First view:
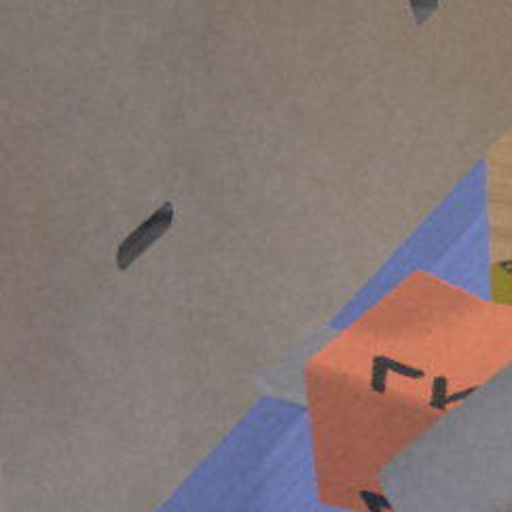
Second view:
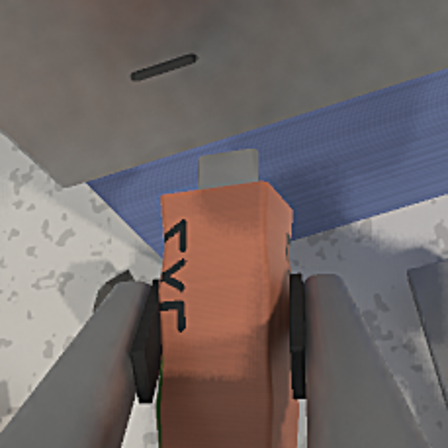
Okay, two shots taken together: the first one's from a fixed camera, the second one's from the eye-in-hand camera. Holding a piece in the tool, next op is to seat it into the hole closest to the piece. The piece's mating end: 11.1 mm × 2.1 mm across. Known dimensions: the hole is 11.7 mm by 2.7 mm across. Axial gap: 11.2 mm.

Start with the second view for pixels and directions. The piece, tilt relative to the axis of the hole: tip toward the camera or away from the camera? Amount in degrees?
5° toward
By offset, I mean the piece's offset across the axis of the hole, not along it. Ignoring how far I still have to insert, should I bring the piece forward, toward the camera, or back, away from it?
I should bring it forward.
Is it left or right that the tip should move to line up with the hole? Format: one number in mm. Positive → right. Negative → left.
-7.1
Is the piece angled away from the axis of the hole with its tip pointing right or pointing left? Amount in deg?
13° right
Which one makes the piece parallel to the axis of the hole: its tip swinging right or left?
left
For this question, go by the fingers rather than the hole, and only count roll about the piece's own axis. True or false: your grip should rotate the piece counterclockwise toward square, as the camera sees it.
False
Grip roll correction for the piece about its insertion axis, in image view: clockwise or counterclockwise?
clockwise
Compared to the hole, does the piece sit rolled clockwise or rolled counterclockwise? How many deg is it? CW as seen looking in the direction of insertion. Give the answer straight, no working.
7° counterclockwise
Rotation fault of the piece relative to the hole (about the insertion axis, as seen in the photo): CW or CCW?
CCW
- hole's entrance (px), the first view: (145, 235)
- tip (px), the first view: (291, 359)
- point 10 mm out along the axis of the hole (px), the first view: (246, 248)
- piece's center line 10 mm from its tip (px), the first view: (379, 389)
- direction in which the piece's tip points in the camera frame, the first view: [-0.83, -0.31, 0.46]
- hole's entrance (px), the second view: (163, 67)
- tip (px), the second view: (228, 154)
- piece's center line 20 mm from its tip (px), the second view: (228, 266)
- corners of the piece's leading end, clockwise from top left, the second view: (198, 156), (254, 147), (258, 152), (202, 160)
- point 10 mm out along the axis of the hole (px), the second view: (175, 119)
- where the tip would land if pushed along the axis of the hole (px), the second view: (214, 100)
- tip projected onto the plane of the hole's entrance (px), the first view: (181, 343)
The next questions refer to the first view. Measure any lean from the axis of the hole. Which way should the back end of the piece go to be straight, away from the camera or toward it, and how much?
Away from the camera, 10 degrees.
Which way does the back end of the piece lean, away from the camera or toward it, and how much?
Toward the camera, 10 degrees.
